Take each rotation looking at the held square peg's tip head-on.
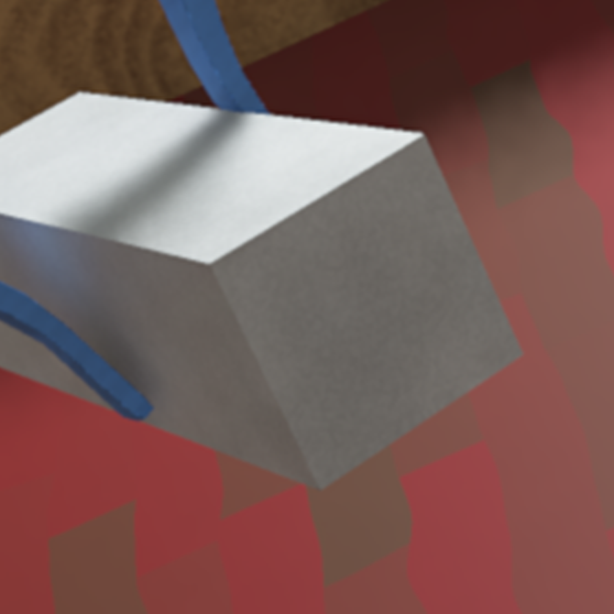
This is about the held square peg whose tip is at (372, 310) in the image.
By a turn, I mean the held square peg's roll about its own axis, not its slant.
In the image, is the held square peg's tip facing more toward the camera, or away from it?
Toward
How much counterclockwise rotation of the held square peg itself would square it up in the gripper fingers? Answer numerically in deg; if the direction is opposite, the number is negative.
16.1
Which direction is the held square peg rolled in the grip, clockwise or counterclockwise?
Clockwise
